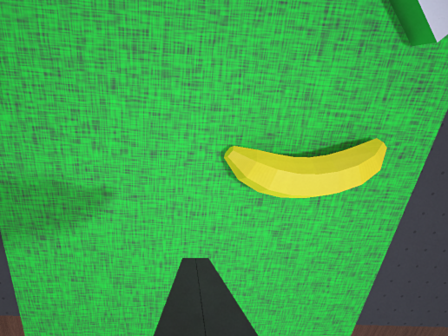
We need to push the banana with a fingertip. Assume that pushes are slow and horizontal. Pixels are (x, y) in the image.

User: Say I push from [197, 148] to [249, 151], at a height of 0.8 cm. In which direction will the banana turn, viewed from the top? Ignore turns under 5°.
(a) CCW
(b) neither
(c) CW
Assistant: b
